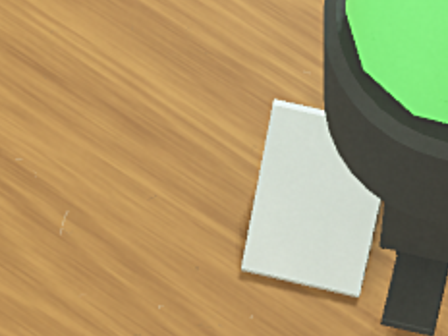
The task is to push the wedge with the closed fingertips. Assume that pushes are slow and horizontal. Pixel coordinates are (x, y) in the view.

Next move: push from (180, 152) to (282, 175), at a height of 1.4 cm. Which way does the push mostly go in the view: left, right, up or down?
right

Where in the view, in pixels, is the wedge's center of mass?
(322, 186)

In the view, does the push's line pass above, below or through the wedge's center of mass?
Through it

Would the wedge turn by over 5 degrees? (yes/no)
no
